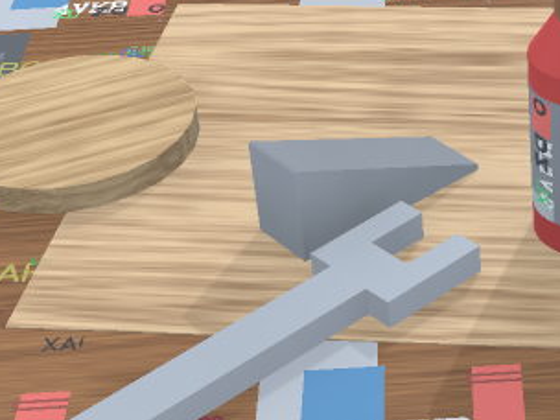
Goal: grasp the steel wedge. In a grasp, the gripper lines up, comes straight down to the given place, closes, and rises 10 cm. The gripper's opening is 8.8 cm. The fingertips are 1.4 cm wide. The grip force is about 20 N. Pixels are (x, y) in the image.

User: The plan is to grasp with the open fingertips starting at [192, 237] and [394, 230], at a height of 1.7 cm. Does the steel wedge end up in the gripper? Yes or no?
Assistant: No
